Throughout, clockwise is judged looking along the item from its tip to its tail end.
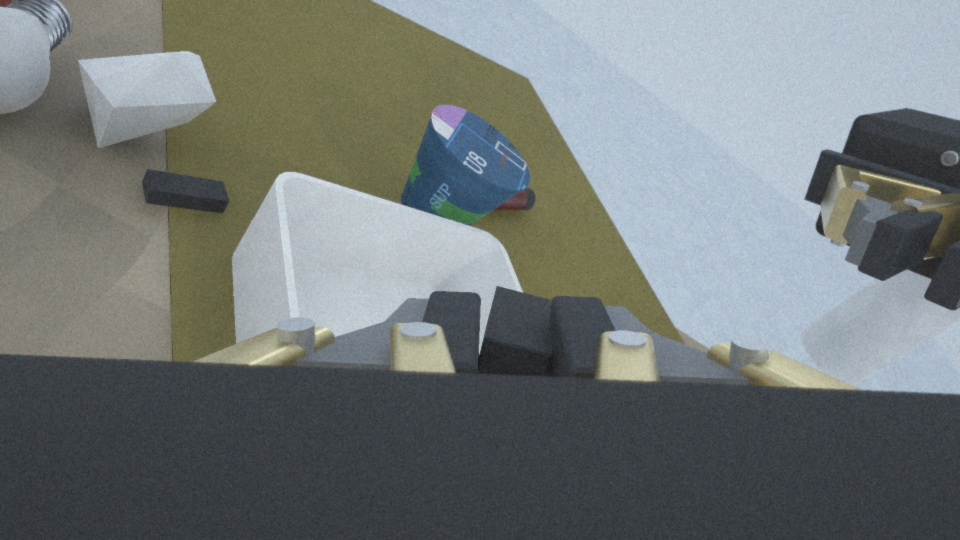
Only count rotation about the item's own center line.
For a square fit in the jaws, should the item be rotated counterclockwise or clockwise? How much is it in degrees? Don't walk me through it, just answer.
Clockwise, 12°
